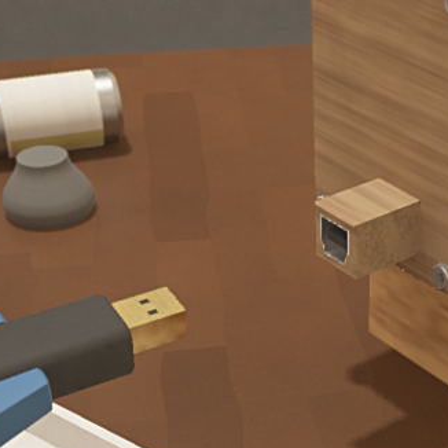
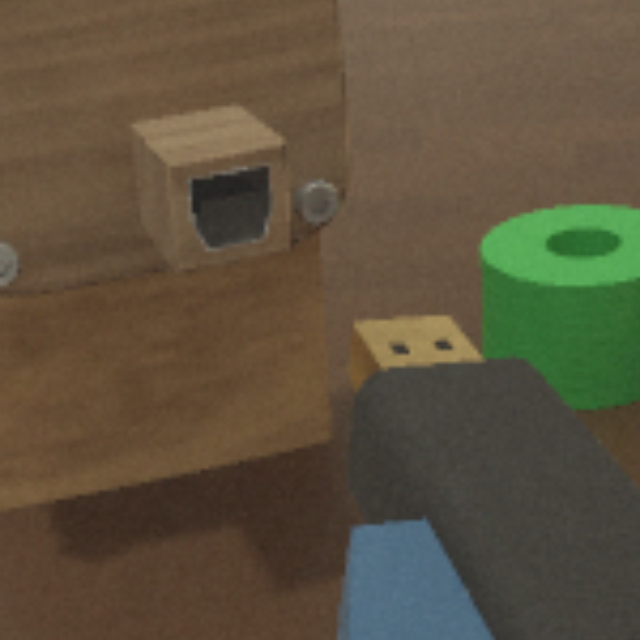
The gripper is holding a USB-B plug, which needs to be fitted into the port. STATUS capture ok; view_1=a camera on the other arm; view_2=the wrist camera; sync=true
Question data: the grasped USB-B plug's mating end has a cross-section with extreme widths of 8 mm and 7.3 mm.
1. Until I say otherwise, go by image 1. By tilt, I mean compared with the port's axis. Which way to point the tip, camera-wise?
Away from the camera.

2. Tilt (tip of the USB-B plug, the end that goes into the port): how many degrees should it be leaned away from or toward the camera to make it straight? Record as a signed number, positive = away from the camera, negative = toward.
5°

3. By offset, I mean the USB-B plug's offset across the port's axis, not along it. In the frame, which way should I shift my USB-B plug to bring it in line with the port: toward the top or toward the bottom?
top

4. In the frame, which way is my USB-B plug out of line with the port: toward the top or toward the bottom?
bottom

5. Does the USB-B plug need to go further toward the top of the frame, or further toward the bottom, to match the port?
Further toward the top

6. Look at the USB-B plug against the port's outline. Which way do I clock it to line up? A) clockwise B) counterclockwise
B

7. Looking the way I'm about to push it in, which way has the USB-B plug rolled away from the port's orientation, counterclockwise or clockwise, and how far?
Clockwise, 7°.

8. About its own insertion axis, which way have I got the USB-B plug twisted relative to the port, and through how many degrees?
Clockwise, through 7 degrees.

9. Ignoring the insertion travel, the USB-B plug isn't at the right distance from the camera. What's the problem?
It's too close to the camera.

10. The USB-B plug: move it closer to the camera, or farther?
Farther

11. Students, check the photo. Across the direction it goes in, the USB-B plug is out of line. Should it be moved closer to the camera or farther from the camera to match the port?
Farther

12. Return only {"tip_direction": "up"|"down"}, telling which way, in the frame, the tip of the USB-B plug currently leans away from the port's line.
{"tip_direction": "down"}
